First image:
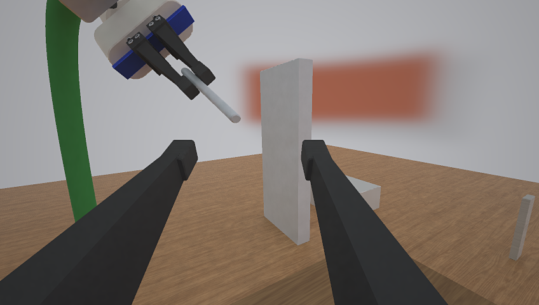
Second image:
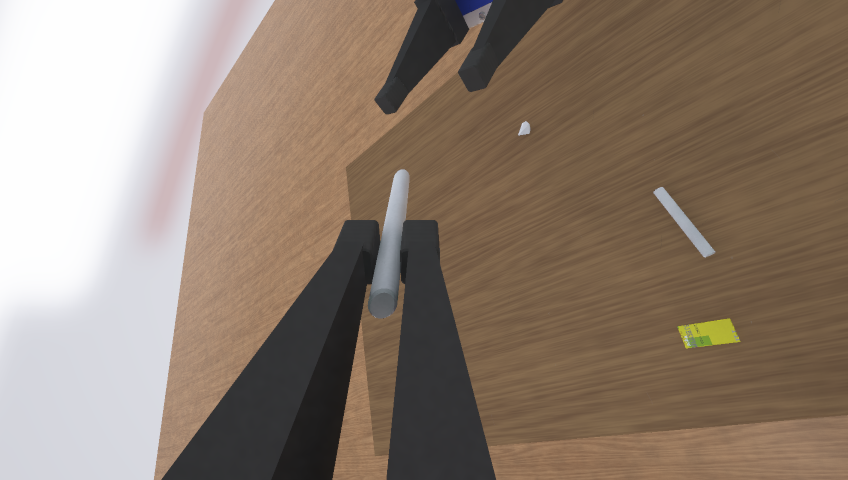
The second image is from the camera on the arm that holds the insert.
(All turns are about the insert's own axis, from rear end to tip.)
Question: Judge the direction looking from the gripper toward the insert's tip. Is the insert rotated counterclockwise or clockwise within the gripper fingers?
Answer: Clockwise

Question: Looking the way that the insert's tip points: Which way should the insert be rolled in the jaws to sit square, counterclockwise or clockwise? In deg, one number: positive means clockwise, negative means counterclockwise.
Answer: -17

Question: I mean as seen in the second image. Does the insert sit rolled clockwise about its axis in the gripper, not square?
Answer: Yes

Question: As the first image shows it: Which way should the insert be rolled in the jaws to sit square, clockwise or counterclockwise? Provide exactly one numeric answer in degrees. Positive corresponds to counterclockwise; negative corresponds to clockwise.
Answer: -17
